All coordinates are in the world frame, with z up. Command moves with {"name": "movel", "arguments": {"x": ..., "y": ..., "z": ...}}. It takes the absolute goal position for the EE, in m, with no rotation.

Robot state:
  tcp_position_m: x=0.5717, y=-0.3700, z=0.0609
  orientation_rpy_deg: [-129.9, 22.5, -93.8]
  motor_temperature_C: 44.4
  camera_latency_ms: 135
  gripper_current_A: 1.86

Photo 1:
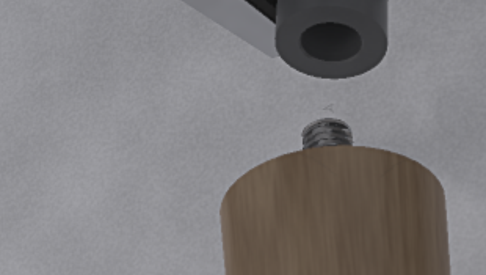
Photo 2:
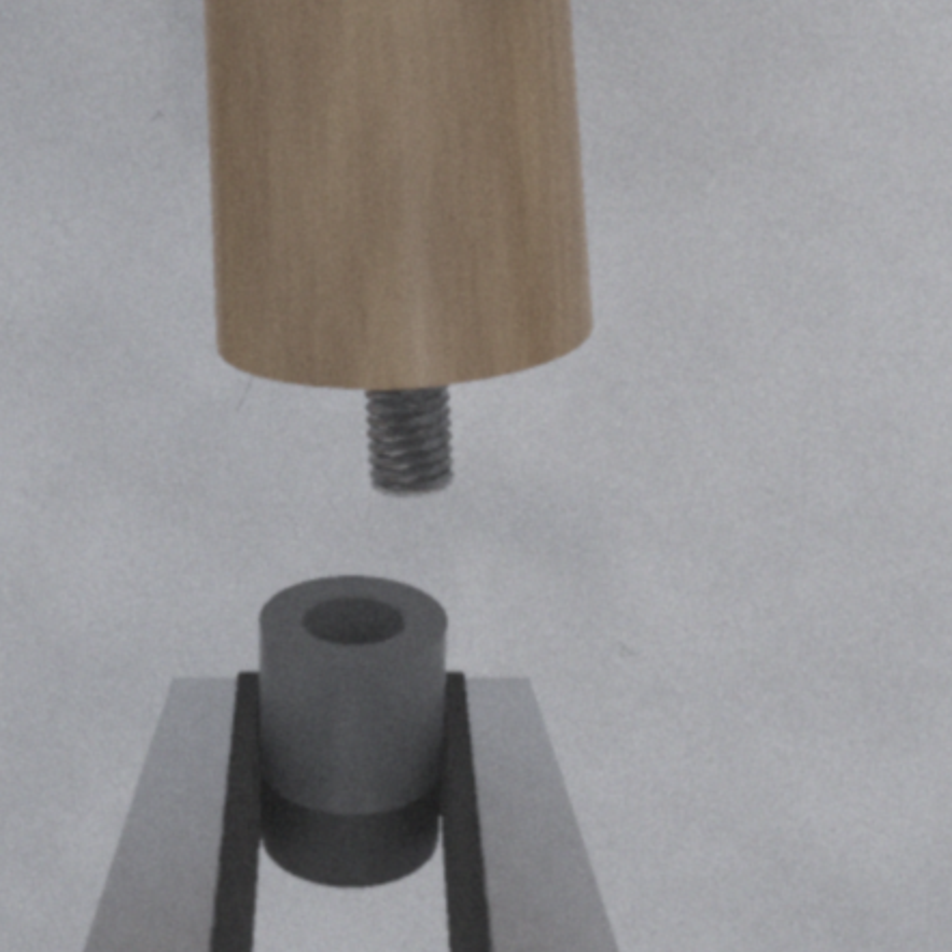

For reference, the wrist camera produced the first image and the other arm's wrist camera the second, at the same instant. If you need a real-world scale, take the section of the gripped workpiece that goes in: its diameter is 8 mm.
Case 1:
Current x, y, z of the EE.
x=0.5717, y=-0.3700, z=0.0609
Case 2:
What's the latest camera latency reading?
135 ms
